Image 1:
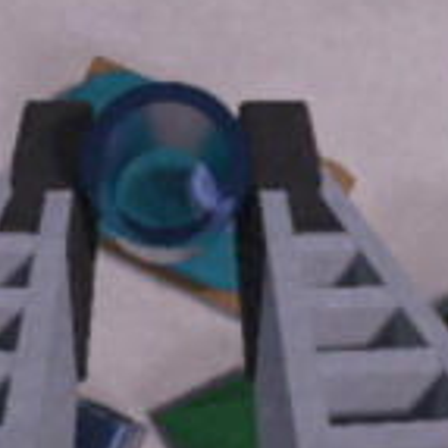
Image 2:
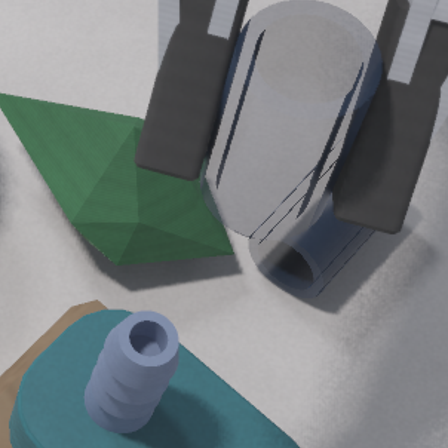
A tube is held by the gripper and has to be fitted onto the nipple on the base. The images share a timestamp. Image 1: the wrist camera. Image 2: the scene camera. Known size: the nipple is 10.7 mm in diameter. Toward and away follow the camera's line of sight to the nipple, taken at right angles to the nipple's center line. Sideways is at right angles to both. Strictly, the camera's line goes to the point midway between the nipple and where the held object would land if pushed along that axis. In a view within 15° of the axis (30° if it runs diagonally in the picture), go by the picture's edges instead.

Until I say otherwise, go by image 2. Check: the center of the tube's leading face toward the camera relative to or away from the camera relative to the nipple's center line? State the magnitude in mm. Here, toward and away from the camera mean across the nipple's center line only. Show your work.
Leading end at (263, 185), nipple at (148, 338)
Gap along the axis ≈ 35.2 mm
Pushed straight on, it lands at (197, 310)
Its miss has a component of 46.3 px away from the camera
Scale that way ≈ 6.52 px/mm
Offset = 46.3 / 6.52 = 7.1 mm
=> 7.1 mm away
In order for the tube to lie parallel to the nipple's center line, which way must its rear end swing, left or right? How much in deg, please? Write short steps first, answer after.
Leading end at (263, 185)
20 mm back along its center line: (298, 86)
If it were straight, that would be at (312, 92)
The difference has a component of 15.1 px left
At about 9.62 px/mm, that's 15.1 / 9.62 = 1.6 mm
Its rear end leans asin(1.6 / 20) = 5° that way, so its leading end points right
=> 5° right
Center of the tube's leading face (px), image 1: (166, 196)
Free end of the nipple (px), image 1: (221, 183)
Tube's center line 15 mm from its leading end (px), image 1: (166, 179)
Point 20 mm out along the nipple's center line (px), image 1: (217, 161)
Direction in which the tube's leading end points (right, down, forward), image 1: [0.00, 0.23, 0.97]
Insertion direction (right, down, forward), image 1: [0.08, 0.24, 0.97]
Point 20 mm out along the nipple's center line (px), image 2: (179, 274)
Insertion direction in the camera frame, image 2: [-0.07, 0.40, 0.91]
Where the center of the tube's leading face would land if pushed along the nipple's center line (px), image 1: (184, 226)
